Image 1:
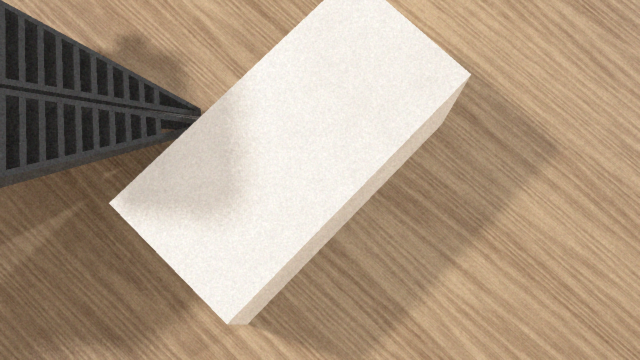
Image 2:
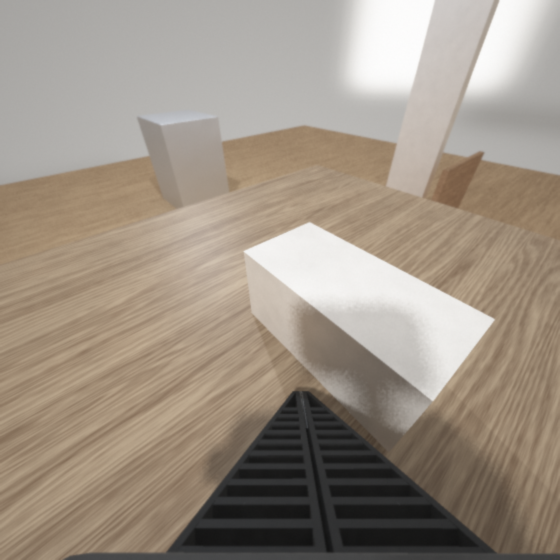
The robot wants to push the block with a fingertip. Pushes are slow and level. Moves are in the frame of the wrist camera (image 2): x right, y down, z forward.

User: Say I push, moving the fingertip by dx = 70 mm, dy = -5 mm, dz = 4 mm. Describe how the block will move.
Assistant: It slides, and turns counterclockwise by about 30° (seen from above).
